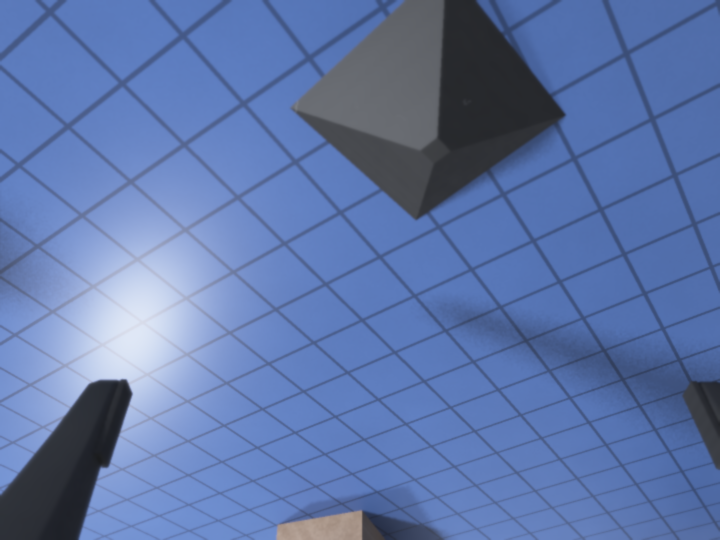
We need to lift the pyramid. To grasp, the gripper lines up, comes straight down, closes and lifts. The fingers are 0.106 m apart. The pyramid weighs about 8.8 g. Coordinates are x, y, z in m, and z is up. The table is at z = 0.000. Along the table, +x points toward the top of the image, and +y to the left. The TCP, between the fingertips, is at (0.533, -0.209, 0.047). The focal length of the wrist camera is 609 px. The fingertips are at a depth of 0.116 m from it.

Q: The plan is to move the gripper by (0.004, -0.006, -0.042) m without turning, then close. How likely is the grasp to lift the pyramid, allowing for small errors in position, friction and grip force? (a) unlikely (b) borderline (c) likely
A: a

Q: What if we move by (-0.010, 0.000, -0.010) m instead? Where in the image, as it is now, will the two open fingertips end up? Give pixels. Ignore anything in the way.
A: (155, 376) and (650, 378)

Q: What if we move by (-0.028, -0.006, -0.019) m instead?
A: (205, 391) and (637, 392)

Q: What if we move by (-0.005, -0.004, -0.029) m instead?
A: (187, 295) and (646, 297)
